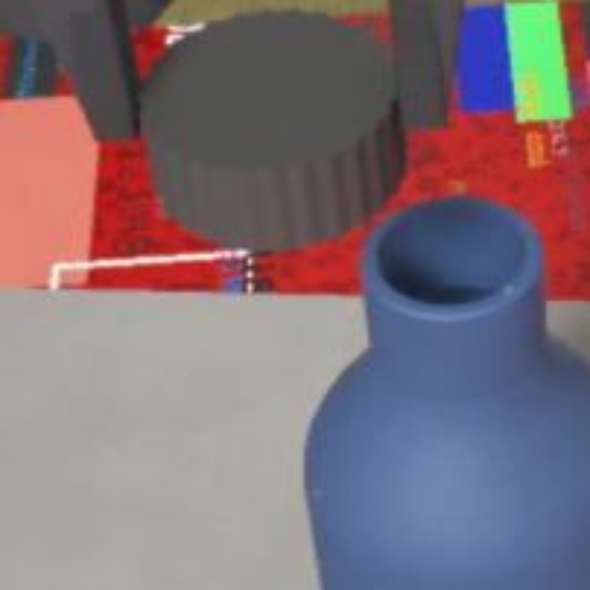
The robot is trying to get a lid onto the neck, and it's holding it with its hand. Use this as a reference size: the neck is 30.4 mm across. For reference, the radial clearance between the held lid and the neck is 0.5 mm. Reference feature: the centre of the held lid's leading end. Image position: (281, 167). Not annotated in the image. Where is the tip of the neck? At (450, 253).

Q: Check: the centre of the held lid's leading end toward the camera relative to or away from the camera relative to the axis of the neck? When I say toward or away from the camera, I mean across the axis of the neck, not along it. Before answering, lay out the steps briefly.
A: Lower end at (281, 167), neck at (450, 253)
Gap along the axis ≈ 38.5 mm
Pushed straight on, it lands at (310, 355)
Its miss has a component of 85.6 px toward the camera
Scale that way ≈ 4.21 px/mm
Offset = 85.6 / 4.21 = 20.3 mm
Answer: Toward
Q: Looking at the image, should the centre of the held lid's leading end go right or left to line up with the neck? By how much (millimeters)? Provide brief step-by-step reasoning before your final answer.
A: Lower end at (281, 167), neck at (450, 253)
Gap along the axis ≈ 38.5 mm
Pushed straight on, it lands at (310, 355)
Its miss has a component of 151.8 px left
Scale that way ≈ 6.22 px/mm
Offset = 151.8 / 6.22 = 24.4 mm
Answer: Right, 24.4 mm
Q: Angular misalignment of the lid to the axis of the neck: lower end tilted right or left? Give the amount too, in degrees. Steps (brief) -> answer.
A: Lower end at (281, 167)
10 mm back along its center line: (272, 113)
If it were straight, that would be at (272, 113)
The difference has a component of 0.0 px right
At about 7.05 px/mm, that's 0.0 / 7.05 = 0.0 mm
Its upper end leans asin(0.0 / 10) = 0° that way
Answer: 0°
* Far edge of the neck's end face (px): (442, 196)
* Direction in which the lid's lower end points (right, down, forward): [0.00, 0.69, 0.73]
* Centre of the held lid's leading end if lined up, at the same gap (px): (434, 66)
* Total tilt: 0°
